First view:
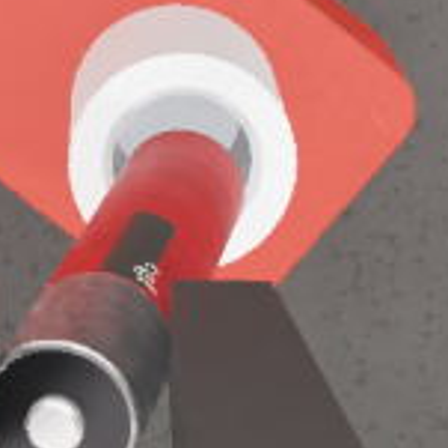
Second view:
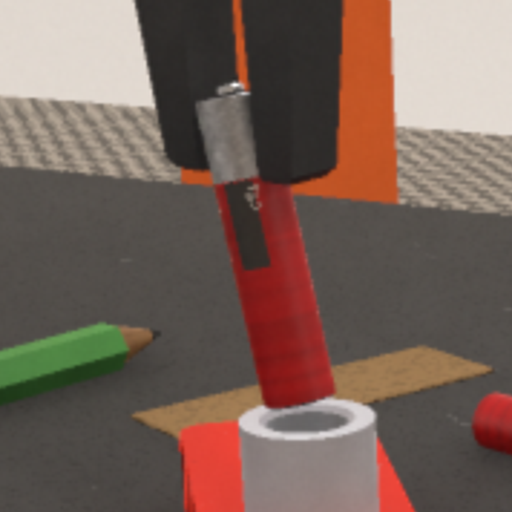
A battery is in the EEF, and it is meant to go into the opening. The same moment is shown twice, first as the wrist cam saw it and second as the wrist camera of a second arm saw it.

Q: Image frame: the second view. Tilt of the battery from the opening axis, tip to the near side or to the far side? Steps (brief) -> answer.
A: If it were straight, the battery would be seen about 73° from end-on
It's seen about 82° from end-on
Its tail end leans 82 - 73 = 9° to the far side, so its tip points to the near side
Answer: near side

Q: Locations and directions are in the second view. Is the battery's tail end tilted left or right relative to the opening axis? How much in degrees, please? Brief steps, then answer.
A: Tip at (300, 401)
30 mm back along its center line: (254, 193)
If it were straight, that would be at (289, 193)
The difference has a component of 35.4 px left
At about 7.25 px/mm, that's 35.4 / 7.25 = 4.9 mm
Its tail end leans asin(4.9 / 30) = 9° that way, so its tip points right
Answer: 9° left
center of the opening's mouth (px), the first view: (182, 164)
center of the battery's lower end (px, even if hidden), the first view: (184, 187)
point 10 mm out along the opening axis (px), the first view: (188, 204)
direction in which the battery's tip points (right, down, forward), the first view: [0.23, -0.19, 0.95]
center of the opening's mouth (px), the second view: (307, 418)
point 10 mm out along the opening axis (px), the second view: (303, 351)
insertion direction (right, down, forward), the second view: [0.01, 0.94, 0.34]
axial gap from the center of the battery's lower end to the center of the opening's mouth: 2.8 mm
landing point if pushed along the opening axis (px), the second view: (301, 420)
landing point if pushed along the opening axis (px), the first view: (182, 176)
